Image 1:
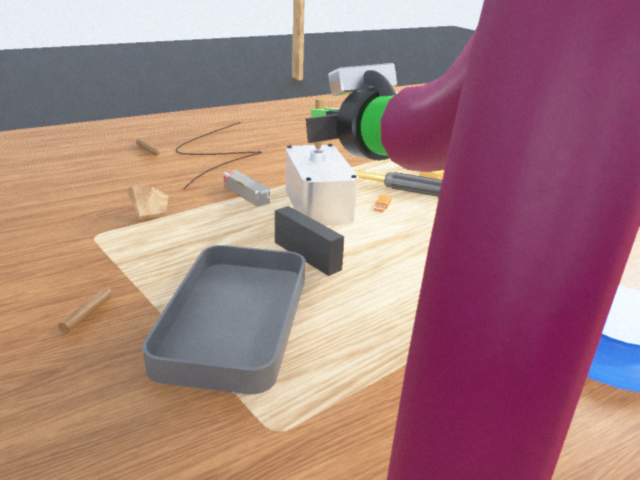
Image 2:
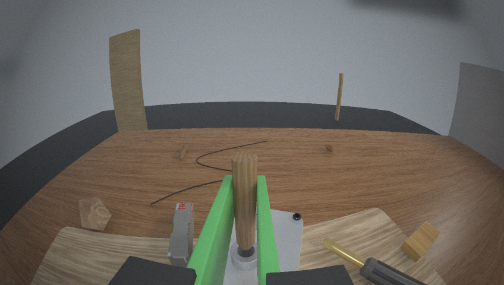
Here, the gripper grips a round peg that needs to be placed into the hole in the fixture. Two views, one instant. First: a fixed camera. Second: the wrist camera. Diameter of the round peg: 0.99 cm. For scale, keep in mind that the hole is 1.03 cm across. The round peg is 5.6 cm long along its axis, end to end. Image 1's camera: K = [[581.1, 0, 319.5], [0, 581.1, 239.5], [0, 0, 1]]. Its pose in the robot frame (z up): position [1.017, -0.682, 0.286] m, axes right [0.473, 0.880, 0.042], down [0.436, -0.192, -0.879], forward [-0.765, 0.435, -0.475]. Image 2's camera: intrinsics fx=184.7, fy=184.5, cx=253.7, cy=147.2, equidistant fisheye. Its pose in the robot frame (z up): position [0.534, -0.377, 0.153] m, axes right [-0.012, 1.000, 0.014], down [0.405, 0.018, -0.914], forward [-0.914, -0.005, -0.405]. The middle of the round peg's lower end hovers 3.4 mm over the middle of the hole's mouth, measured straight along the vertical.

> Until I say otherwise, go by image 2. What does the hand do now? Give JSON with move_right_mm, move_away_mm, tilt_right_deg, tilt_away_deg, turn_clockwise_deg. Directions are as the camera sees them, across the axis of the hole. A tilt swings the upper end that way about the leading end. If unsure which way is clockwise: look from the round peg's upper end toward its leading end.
{"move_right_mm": -0.1, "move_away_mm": 0.0, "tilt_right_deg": 0, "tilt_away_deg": 0, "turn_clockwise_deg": 0}
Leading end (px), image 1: (318,148)
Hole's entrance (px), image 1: (317,151)
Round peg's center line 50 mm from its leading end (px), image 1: (319,104)
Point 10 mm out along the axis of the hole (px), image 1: (318,143)
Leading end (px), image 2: (245,246)
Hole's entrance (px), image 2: (245,250)
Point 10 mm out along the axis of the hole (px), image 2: (245,240)
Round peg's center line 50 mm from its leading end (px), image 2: (244,171)
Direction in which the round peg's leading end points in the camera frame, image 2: [-0.02, 0.91, 0.41]
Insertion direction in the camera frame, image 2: [-0.01, 0.91, 0.41]
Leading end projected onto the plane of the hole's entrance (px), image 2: (245,250)
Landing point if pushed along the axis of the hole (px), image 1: (317,151)
